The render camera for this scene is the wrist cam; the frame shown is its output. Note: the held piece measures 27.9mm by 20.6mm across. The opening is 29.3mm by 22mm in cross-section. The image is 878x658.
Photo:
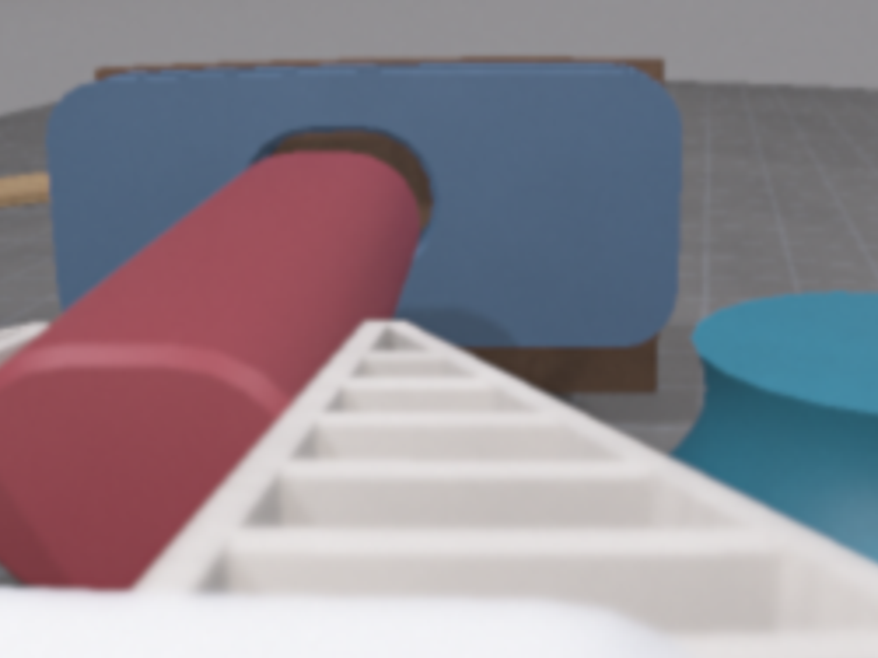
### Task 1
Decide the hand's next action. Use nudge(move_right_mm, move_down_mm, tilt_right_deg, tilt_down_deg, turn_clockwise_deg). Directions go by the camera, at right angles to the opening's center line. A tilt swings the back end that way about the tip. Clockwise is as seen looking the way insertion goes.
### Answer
nudge(-0.1, 0.2, 0, 0, 0)
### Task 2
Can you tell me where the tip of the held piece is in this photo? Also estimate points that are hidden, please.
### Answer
[321, 224]
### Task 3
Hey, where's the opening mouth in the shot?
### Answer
[337, 203]
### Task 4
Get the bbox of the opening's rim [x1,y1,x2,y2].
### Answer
[245, 132, 431, 273]
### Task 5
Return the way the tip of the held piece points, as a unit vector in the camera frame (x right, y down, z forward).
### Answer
[0.00, -0.30, 0.96]
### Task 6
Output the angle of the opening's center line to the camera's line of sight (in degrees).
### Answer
13°
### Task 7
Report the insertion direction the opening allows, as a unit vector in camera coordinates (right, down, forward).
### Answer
[0.00, -0.30, 0.96]
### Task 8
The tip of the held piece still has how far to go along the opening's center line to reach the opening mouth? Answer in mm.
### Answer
Can't tell exactly from nearly end-on: about 11 to 32 mm. A look from the side would settle it.
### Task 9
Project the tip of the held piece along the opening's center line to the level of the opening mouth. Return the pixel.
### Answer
[338, 202]
